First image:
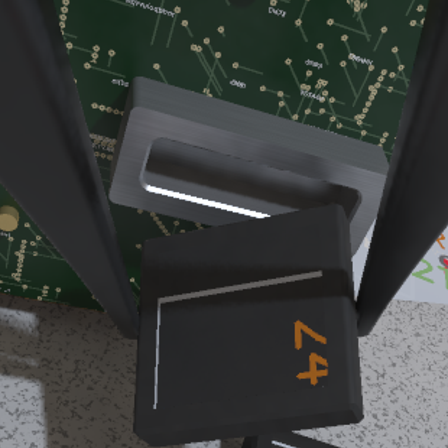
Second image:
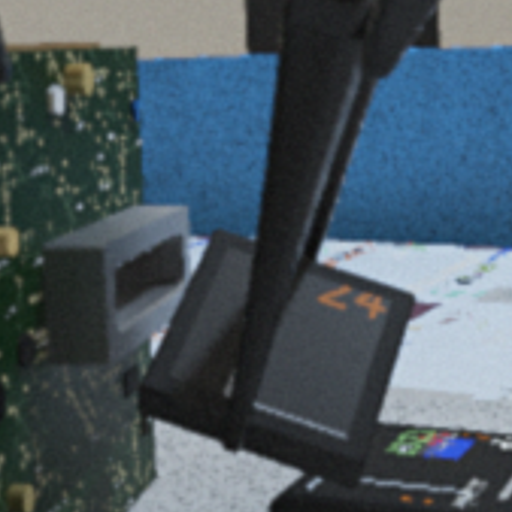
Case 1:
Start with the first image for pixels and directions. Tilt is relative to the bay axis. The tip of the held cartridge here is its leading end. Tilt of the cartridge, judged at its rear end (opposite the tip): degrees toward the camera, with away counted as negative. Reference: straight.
-18°
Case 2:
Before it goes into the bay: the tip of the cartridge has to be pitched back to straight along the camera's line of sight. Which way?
Away from the lens
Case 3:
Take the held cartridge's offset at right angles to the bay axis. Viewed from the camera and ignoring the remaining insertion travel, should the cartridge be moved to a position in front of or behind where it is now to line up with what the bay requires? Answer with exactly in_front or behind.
in_front
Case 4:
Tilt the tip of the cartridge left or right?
Left
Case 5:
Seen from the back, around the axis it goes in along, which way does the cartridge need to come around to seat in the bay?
Clockwise
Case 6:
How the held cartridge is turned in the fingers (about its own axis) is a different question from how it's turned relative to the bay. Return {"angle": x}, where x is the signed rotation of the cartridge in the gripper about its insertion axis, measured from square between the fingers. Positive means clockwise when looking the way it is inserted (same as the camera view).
{"angle": -18}
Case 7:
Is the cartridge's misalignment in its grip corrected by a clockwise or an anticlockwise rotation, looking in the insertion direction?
Clockwise
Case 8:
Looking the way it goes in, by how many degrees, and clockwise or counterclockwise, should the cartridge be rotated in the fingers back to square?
It should be rotated 18° clockwise back to square.
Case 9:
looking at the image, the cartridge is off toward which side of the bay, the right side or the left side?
the left side
